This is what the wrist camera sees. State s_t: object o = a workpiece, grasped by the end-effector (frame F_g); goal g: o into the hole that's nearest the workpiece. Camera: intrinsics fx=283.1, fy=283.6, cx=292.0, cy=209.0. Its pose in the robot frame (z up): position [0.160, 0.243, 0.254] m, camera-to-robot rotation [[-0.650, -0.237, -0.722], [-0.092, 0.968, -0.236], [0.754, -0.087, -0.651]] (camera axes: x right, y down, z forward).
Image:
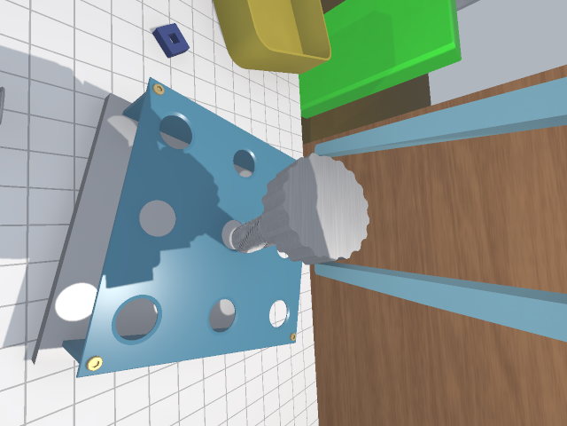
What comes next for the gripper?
Tilt the workpiece's back end 9° toward the bottom of the picture and 16° to the far side, pivoting on its tip. Shift the workpiece 0.0036 m toward the top of the picture and 0.0035 m to the near side. Then guide it straight in.
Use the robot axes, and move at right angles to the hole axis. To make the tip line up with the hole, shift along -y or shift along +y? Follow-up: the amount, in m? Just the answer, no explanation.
-y, 0.0028 m
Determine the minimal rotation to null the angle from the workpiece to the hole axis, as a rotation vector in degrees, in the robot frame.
[-6, -17, 0]
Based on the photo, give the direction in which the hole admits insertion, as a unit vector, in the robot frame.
[0.00, 0.00, -1.00]
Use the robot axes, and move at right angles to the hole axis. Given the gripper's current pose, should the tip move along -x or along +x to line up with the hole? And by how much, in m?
+x, 0.0041 m
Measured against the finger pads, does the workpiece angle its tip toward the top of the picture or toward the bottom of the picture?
down
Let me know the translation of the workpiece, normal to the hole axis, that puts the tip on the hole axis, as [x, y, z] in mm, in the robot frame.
[4.1, -2.8, 0.0]
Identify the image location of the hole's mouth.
(235,234)
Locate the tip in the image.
(244,239)
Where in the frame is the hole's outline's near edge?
(222,235)
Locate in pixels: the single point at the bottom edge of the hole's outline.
(235,249)
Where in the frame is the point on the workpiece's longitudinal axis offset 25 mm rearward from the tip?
(260,233)
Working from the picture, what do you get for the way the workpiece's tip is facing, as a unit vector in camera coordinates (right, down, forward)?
[-0.54, 0.25, 0.81]
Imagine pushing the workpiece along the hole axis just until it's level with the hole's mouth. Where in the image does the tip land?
(239,239)
